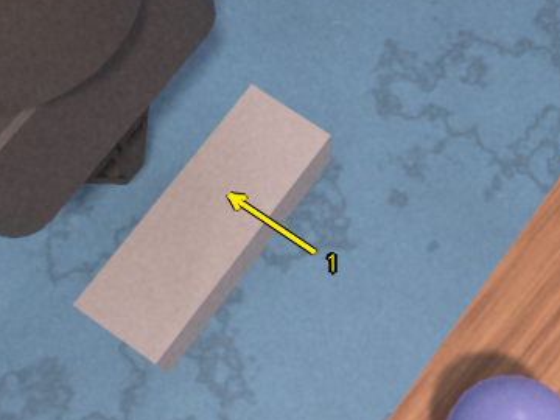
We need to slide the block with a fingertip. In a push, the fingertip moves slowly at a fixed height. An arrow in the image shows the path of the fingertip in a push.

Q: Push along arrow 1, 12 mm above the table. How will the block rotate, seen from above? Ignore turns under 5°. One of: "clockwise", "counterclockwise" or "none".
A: counterclockwise
